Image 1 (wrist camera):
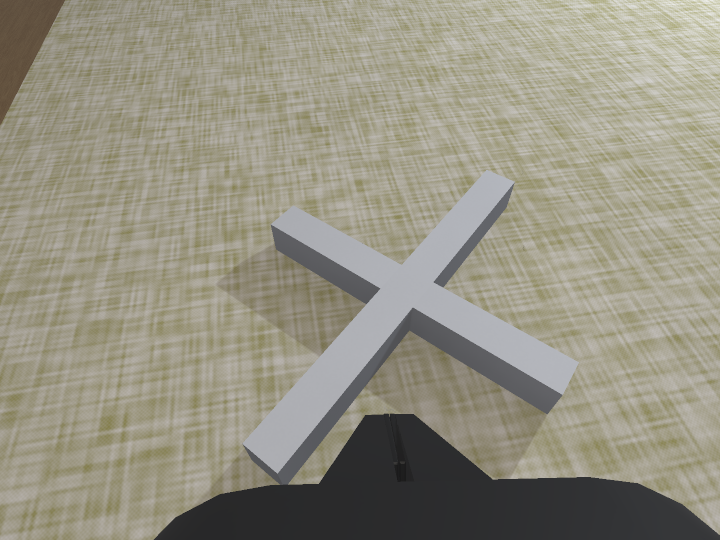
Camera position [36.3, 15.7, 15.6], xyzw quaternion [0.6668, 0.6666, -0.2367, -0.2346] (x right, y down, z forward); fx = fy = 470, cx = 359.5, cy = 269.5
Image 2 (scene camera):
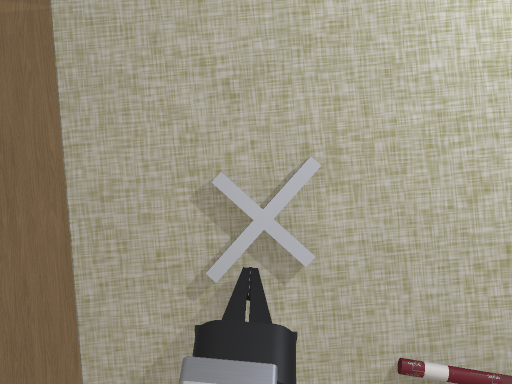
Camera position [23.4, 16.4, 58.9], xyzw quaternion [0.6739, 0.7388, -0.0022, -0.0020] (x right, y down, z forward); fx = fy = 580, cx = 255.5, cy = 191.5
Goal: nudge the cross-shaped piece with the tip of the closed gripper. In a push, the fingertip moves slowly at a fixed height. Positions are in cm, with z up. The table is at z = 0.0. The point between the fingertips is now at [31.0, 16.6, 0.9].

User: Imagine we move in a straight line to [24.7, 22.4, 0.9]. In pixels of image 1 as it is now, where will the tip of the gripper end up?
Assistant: [529, 275]

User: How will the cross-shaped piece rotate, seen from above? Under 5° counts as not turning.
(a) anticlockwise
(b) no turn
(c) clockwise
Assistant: a

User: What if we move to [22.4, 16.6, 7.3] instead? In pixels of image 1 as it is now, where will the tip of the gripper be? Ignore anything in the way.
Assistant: [388, 95]

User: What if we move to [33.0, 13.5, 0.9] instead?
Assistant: [284, 503]
